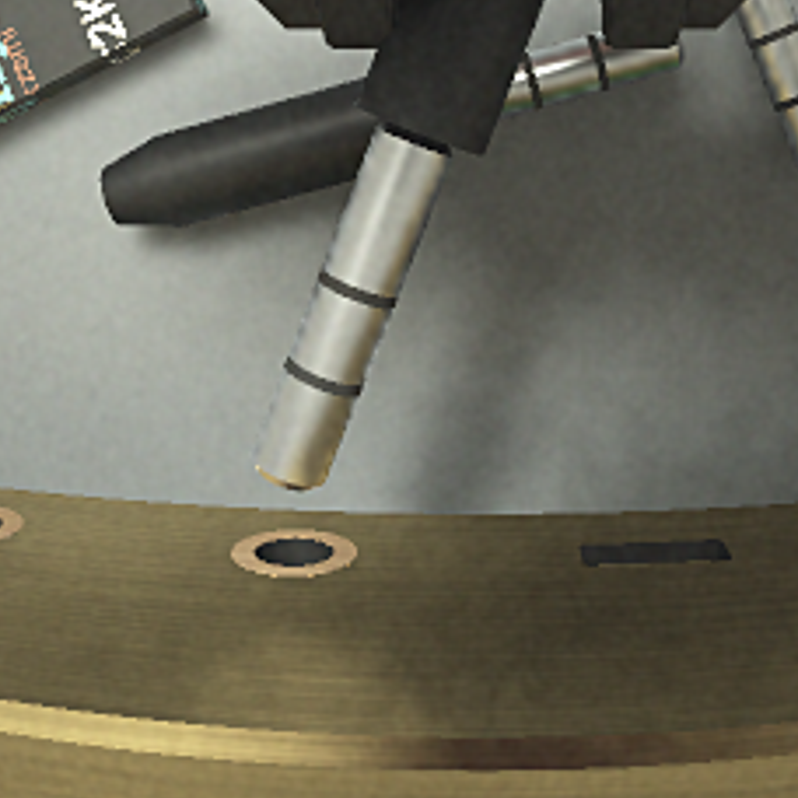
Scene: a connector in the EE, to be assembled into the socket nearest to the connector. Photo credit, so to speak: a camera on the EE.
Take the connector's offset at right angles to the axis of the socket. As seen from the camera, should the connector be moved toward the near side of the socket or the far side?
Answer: far
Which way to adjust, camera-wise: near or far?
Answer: Far.
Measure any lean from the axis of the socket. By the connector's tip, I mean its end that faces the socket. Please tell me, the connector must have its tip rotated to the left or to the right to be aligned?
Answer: To the right.
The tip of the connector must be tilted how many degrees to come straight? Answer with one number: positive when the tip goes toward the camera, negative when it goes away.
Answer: +5°
